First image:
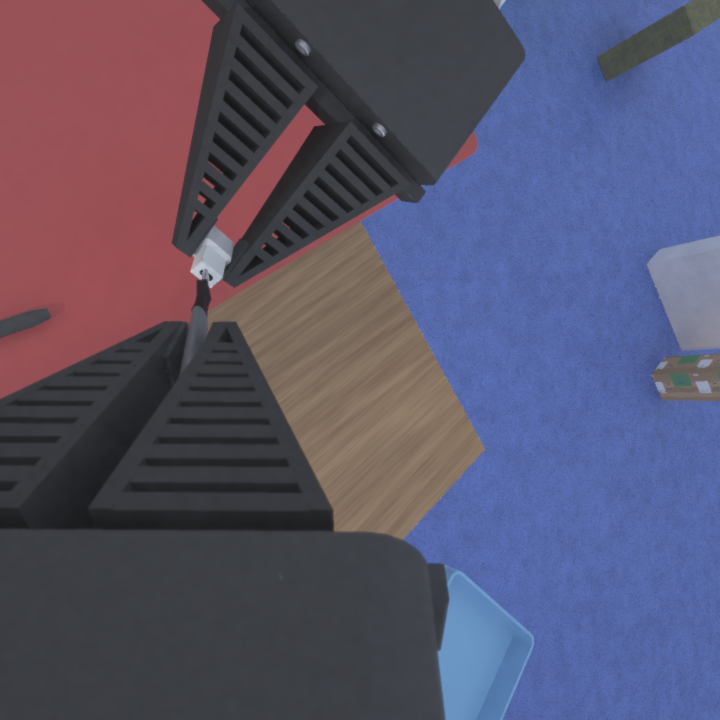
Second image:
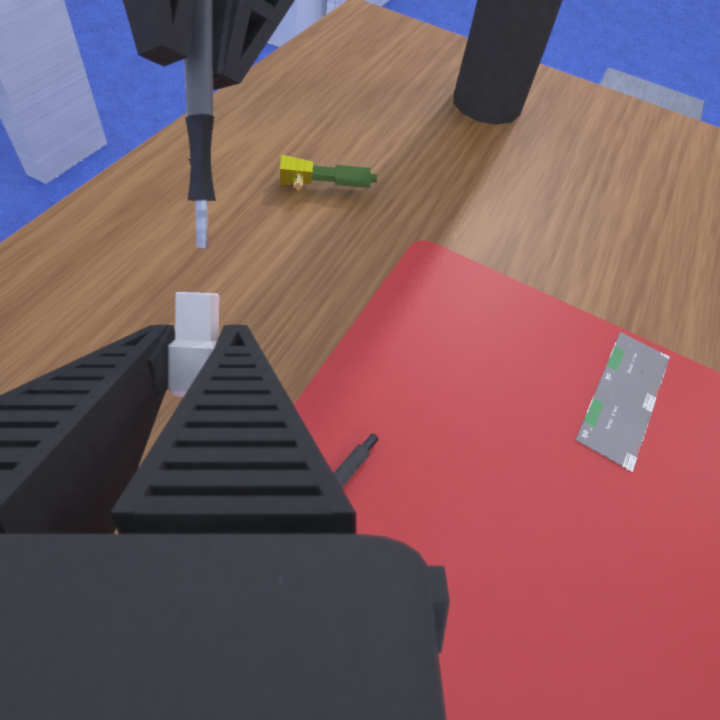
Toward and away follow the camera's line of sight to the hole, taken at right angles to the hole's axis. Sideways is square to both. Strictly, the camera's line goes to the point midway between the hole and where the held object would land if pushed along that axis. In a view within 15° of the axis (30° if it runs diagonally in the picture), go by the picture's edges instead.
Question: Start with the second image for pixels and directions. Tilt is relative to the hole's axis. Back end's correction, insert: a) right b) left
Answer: a
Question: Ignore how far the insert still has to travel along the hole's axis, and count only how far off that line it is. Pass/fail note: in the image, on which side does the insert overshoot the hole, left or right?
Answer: Right
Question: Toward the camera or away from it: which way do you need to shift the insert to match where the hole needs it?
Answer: Away
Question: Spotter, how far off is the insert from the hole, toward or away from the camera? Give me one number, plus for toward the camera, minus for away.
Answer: +6 mm
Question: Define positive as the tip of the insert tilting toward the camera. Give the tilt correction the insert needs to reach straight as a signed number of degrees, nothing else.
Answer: 7
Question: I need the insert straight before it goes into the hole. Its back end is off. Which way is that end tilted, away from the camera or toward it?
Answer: Toward the camera.
